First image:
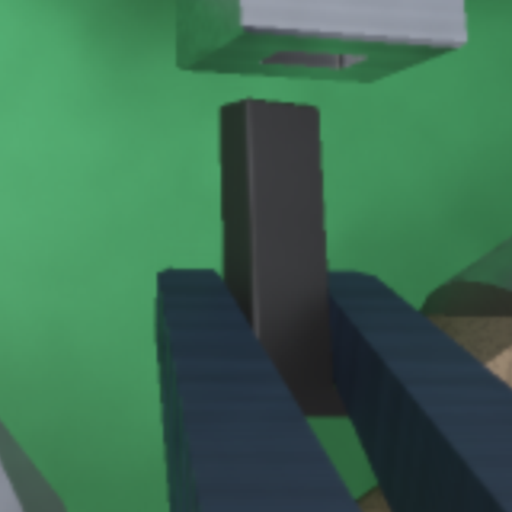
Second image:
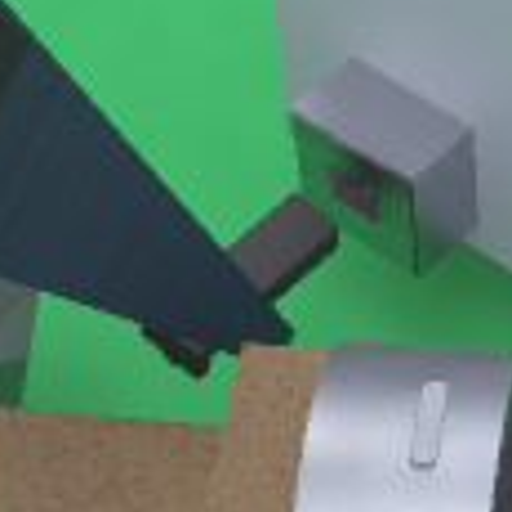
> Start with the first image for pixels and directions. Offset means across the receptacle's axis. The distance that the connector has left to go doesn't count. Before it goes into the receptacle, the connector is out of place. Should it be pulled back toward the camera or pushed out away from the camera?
Pulled back

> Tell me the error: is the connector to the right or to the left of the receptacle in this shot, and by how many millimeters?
To the left, 3.6 millimeters

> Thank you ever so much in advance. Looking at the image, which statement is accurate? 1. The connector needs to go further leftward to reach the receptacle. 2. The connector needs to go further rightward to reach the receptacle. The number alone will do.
2
